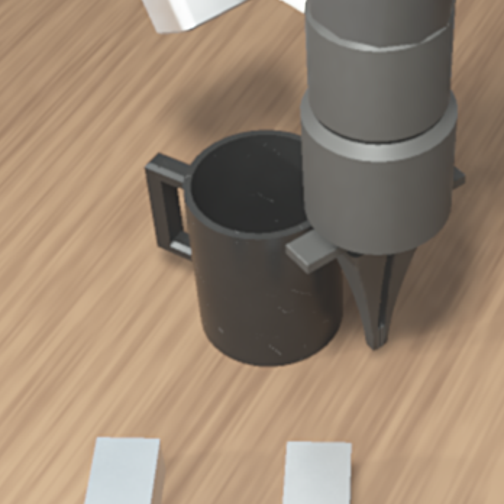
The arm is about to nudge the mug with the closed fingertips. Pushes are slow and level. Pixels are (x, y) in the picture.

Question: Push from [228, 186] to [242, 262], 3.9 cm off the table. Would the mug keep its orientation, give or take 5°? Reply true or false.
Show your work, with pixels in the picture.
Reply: In the picture, it goes mostly down.
The center of mass is at [256, 253].
The push's line passes left of the center of mass.
Pushing down, left of the center of mass, turns it counterclockwise.
Answer: false
